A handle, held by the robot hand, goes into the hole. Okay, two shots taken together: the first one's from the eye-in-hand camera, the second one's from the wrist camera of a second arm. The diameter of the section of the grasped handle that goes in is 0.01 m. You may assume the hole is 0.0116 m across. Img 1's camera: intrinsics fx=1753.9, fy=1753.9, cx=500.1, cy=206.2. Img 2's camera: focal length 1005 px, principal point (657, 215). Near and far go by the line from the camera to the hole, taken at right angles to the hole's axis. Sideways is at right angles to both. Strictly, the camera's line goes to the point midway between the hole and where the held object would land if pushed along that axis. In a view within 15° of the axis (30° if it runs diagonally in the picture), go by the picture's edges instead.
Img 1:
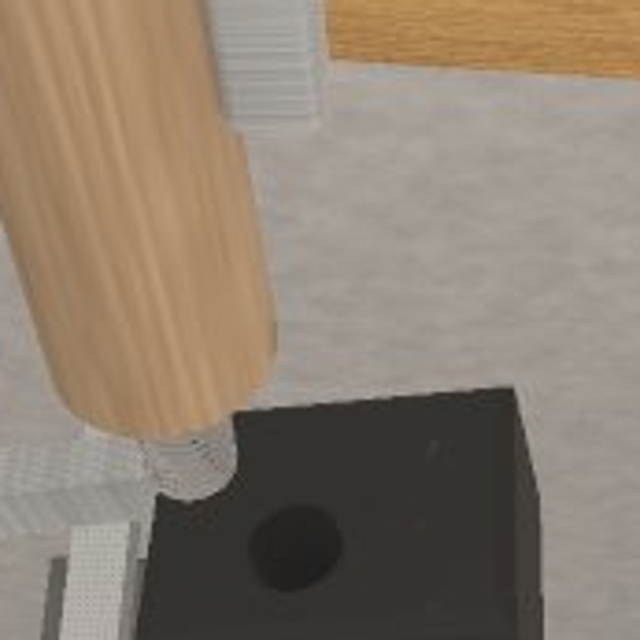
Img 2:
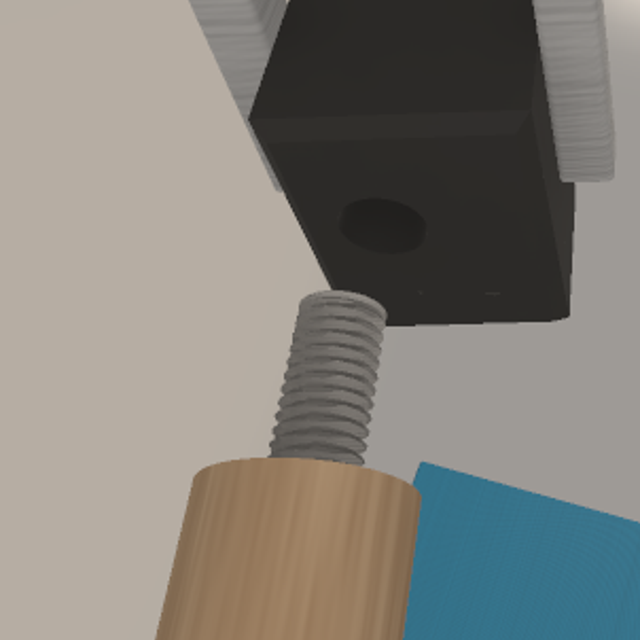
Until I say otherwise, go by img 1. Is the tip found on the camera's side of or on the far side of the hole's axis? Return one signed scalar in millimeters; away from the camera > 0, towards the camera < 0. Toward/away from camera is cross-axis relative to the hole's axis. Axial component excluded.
3.2
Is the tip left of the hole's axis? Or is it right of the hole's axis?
Left
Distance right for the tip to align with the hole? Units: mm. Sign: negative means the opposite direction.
6.4
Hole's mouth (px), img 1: (295, 546)
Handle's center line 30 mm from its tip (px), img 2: (293, 582)
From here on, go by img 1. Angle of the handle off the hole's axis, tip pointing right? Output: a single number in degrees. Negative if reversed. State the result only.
-7
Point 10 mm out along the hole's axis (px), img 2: (370, 289)
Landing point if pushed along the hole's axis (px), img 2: (370, 191)
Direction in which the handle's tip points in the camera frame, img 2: [0.00, -0.85, 0.52]
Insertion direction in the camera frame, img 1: [0.14, 0.67, 0.73]
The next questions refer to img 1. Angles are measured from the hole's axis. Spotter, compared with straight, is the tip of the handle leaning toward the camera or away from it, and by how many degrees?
Away from the camera, 4°
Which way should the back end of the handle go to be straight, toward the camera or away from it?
Away from the camera, by 4°.
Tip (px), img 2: (343, 308)
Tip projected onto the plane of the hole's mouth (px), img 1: (234, 551)
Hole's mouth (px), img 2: (383, 227)
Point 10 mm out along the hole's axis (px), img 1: (274, 498)
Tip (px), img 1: (193, 463)
